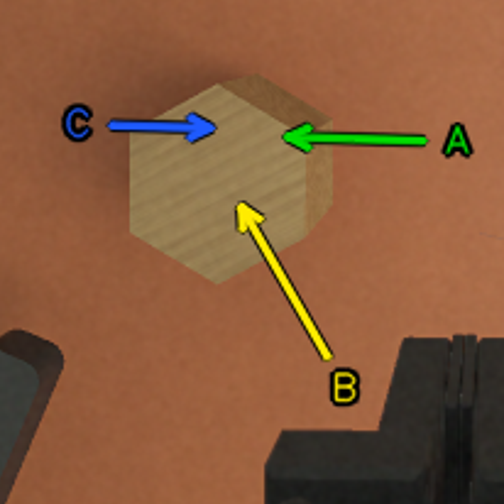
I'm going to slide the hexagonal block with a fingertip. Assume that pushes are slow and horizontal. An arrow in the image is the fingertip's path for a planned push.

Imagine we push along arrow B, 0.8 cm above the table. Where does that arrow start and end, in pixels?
From (327, 356) to (241, 207)

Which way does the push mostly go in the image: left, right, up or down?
up

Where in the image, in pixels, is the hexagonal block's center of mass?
(238, 171)

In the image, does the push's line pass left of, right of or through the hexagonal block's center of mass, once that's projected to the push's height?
Left of it

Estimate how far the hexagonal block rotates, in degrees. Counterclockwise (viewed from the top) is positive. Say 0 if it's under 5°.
-29
